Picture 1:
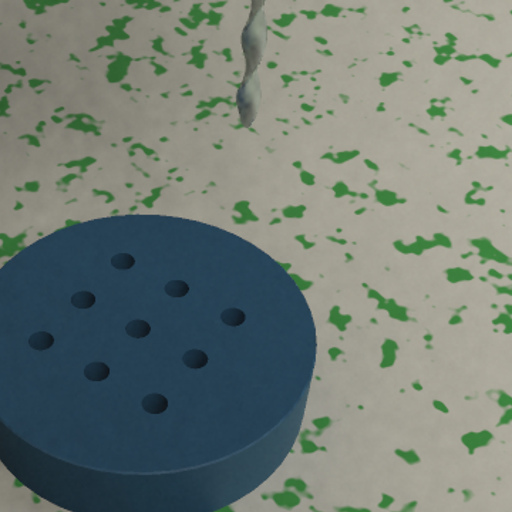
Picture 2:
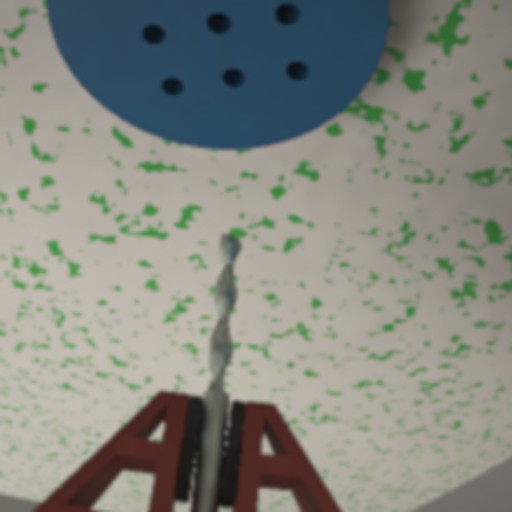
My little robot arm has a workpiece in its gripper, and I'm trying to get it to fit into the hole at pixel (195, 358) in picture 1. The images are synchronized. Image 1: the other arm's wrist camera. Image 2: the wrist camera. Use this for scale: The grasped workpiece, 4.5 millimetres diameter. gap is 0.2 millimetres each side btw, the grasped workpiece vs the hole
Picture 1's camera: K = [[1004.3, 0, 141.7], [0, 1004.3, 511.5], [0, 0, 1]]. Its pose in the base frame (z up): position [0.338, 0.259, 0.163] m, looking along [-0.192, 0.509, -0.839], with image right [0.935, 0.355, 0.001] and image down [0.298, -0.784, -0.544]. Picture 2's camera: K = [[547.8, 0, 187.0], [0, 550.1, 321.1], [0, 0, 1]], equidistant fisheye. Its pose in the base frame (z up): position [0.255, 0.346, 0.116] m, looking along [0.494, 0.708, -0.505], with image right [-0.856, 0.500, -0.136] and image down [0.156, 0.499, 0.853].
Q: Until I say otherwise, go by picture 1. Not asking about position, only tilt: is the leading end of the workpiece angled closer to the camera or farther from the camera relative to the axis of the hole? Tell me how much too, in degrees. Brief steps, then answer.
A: Leading end at [245, 121]
20 mm back along its center line: [256, 16]
If it were straight, that would be at [256, 18]
The difference has a component of 2.0 px farther from the camera
At about 3.37 px/mm, that's 2.0 / 3.37 = 0.6 mm
Its tail end leans asin(0.6 / 20) = 2° that way, so its leading end points closer to the camera
So: 2° closer
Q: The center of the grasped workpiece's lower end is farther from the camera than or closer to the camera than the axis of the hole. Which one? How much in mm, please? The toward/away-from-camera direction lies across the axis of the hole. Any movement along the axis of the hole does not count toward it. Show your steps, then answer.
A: Picture 1: leading end at [245, 121], hole at [195, 358]
Picture 2: leading end at [231, 238], hole at [153, 34]
Let g be the gap along the axis, d the offset away from picture 1's camera, and s the offset to the right in picture 1
s ≈ 5.7 mm
In picture 1 it looks 44.2 mm out along the axis: 0.67 g + 0.75 d - 0.02 s = 44.2
In picture 2 it looks 27.7 mm across the axis (right is positive): 0.91 d - 0.42 s = 27.7
Solving: g = 29.1 mm, d = 33.1 mm
So: 33.1 mm farther
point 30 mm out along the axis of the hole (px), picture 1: [203, 238]
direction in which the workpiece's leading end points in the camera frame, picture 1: [0.00, 0.57, 0.82]
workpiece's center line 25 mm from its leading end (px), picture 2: [220, 351]
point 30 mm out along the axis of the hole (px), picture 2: [120, 124]
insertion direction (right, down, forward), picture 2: [0.14, -0.85, 0.50]
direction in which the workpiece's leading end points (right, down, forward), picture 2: [0.11, -0.86, 0.49]
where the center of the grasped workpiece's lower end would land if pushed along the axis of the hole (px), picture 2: [241, 142]
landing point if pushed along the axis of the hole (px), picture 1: [233, 241]
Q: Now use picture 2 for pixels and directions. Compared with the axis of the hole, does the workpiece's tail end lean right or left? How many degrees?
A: 1° right
